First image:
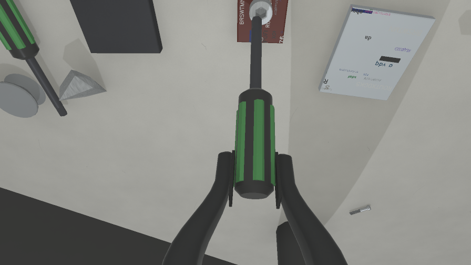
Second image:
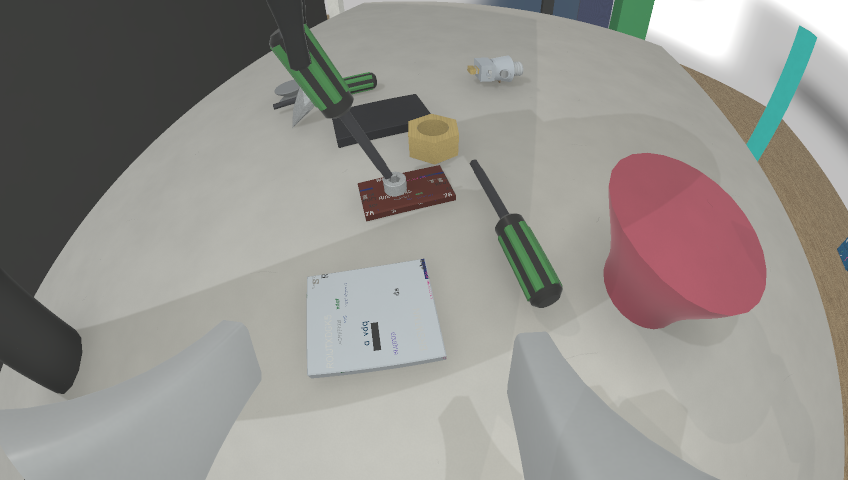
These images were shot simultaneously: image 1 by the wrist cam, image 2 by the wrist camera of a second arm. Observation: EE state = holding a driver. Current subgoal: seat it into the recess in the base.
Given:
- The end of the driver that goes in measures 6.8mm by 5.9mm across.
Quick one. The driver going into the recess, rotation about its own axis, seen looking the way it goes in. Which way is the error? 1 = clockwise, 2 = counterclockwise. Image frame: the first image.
1

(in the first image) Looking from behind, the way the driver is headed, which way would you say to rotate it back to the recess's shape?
Counterclockwise.

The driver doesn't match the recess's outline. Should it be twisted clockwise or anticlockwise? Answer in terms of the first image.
anticlockwise

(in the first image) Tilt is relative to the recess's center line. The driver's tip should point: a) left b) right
a

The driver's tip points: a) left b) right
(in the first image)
b

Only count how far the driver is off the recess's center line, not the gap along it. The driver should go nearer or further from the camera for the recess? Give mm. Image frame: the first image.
Nearer, 3 mm.

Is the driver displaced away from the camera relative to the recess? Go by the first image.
Yes

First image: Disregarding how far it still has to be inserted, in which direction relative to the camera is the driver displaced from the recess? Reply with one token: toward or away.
away

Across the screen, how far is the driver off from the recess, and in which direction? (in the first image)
3 mm to the left

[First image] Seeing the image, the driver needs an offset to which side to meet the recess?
The right

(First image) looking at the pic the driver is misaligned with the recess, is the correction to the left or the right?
to the right

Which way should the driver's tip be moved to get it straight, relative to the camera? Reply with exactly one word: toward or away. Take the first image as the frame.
away

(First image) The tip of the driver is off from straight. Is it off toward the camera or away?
toward
